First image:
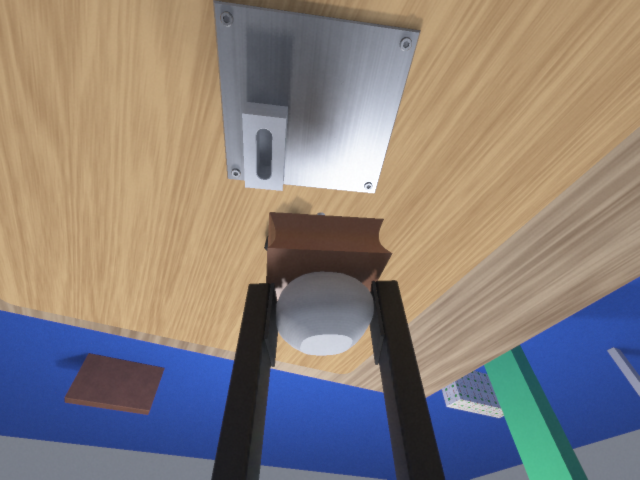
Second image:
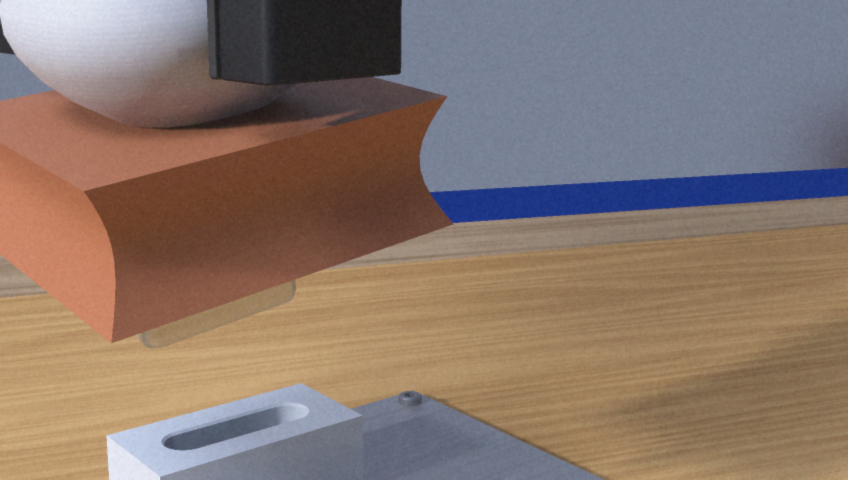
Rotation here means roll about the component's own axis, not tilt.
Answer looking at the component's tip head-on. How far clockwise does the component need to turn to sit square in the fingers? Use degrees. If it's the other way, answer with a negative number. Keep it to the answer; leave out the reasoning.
9.6
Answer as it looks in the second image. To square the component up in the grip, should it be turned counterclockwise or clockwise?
Counterclockwise
